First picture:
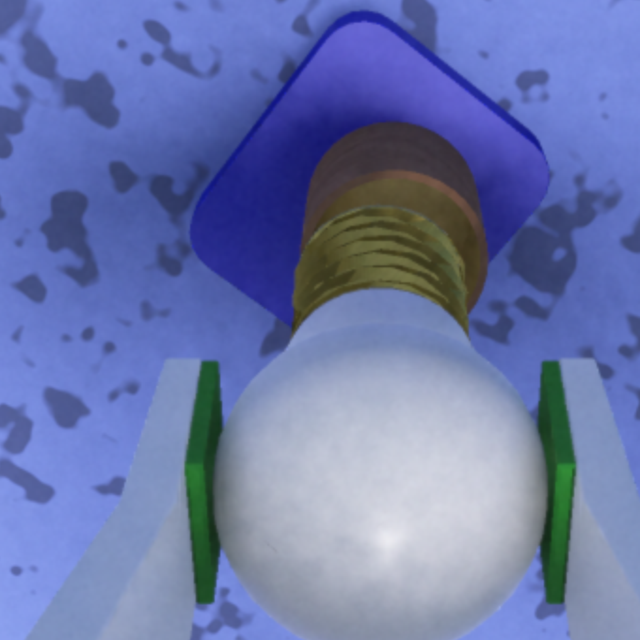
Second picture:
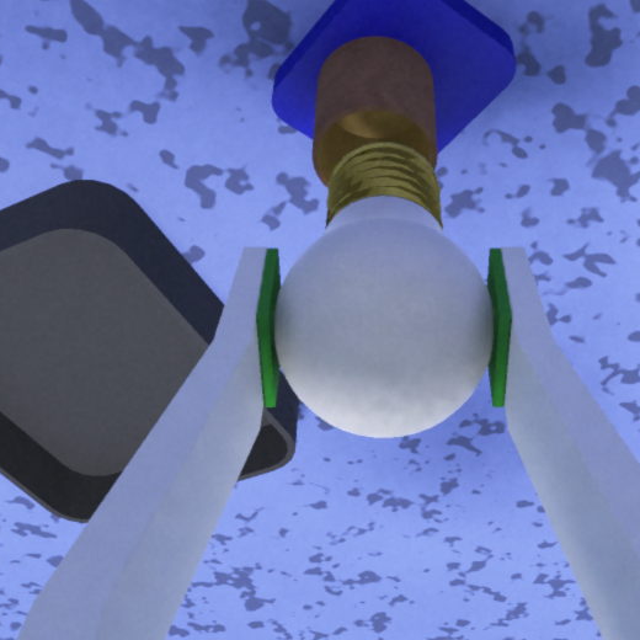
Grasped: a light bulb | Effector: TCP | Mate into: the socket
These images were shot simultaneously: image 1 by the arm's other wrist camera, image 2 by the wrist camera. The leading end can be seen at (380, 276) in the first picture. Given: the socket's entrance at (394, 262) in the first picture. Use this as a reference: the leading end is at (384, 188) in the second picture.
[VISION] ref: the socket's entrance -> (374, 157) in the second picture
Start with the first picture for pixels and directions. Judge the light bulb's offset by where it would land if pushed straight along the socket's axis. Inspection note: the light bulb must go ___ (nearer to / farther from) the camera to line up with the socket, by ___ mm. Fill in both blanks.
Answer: Farther from, 1.2 mm
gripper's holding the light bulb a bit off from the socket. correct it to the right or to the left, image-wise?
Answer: to the right
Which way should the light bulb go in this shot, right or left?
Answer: It should go right.
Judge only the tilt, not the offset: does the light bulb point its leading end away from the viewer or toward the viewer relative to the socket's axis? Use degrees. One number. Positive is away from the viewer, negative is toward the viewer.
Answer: -10
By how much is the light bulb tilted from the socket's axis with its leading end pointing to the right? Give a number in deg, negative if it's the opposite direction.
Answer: 0
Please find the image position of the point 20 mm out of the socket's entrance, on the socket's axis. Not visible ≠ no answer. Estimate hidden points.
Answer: (395, 307)
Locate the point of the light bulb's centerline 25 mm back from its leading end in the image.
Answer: (380, 366)
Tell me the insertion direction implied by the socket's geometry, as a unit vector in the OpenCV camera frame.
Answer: [0.00, -0.44, 0.90]
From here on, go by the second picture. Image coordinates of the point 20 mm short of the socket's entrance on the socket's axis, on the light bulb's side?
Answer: (374, 212)
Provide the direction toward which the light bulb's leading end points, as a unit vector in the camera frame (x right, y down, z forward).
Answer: [0.00, -0.58, 0.81]
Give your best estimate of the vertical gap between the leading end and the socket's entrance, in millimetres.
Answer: 10.1
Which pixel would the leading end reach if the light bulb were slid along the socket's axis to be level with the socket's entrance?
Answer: (384, 161)
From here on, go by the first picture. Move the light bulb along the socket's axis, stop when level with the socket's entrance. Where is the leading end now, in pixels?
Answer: (380, 254)
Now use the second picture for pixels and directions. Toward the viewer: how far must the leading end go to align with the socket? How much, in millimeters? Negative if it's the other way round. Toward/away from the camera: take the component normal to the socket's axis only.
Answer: +1.2
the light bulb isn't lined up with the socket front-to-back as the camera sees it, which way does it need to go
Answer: forward, toward the camera
